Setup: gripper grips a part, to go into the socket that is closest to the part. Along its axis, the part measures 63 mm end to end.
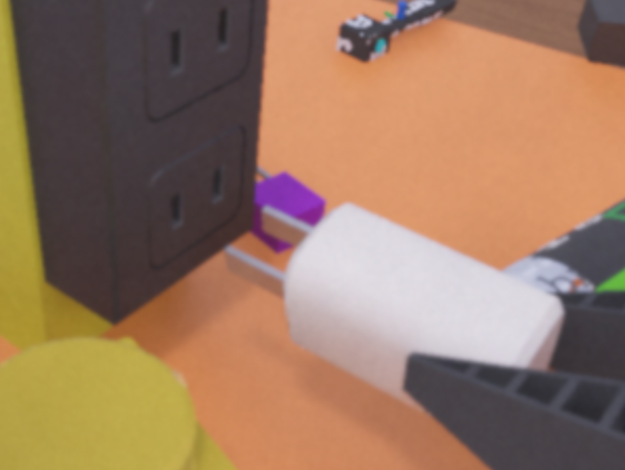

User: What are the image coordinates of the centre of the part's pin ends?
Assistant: [245, 237]
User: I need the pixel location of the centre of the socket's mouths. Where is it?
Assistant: [198, 197]
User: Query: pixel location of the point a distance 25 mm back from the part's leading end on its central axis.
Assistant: [349, 289]
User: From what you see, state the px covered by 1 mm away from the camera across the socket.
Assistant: 2.6
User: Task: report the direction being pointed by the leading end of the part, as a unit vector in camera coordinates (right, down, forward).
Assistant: [-0.82, -0.44, 0.37]
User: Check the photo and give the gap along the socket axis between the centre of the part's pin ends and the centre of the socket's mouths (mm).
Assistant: 11.8
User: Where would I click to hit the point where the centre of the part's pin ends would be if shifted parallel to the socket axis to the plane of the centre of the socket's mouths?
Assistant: [201, 213]
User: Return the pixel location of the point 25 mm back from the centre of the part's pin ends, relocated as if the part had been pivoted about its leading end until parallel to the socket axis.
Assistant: [346, 292]
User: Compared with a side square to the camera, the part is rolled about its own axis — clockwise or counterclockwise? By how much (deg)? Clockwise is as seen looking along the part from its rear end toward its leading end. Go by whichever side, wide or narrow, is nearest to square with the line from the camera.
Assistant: 34° clockwise
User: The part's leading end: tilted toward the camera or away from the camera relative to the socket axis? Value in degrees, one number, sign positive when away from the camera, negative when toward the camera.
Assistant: -2
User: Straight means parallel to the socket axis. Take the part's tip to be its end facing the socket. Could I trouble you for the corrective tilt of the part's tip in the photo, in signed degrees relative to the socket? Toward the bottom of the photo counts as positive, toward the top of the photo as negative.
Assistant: -2°
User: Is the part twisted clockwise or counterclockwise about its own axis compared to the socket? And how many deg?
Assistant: 13° counterclockwise
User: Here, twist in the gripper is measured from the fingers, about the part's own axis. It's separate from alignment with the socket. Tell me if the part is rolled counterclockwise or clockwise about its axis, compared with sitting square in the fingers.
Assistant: counterclockwise
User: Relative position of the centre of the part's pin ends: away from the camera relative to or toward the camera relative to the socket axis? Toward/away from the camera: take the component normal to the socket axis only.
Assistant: away
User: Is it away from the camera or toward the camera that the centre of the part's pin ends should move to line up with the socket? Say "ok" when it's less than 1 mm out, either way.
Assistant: toward
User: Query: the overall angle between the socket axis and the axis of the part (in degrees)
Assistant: 3
